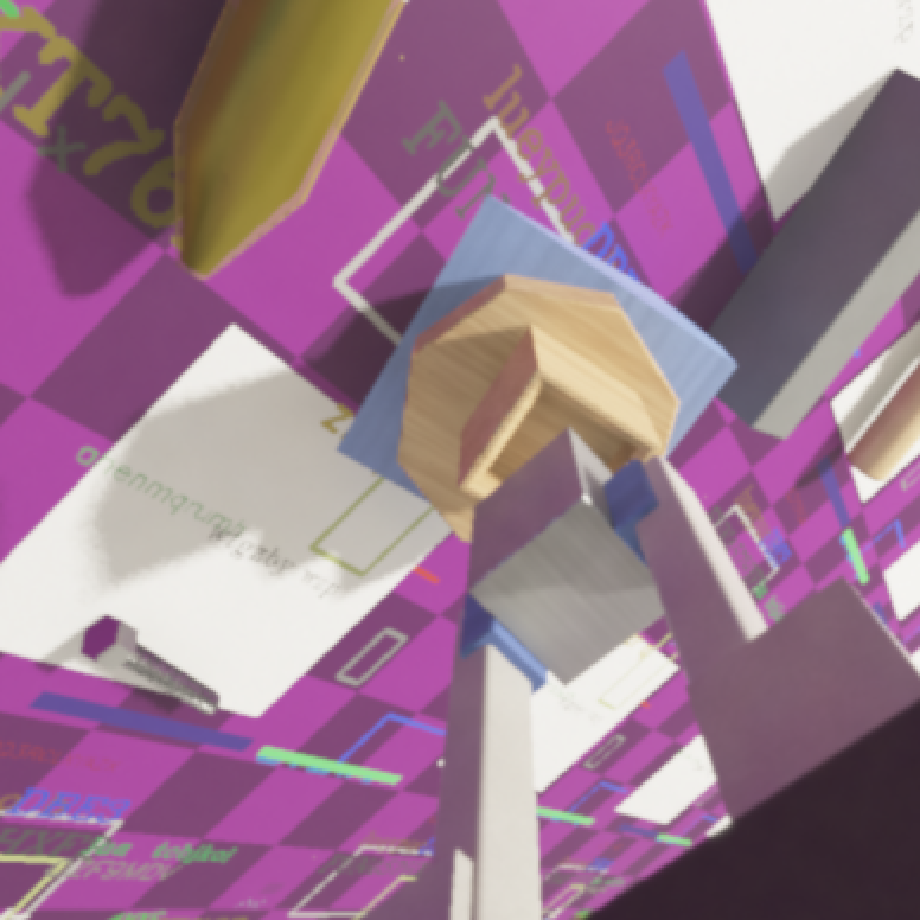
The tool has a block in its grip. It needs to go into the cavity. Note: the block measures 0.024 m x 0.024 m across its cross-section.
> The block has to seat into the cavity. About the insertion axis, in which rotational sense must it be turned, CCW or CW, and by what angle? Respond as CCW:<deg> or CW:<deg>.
CCW:15
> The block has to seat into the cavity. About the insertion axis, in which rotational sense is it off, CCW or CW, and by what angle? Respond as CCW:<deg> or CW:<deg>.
CW:15
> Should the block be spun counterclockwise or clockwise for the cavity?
Counterclockwise
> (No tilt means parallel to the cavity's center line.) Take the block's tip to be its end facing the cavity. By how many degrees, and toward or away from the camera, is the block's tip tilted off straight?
3 degrees, away from the camera.
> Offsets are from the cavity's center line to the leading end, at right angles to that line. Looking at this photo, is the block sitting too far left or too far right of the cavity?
It's sitting too far left.
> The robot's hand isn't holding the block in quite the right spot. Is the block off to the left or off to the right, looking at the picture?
It's off to the left.
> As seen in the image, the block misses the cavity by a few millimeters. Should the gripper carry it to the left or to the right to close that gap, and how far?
To the right, 1.2 mm
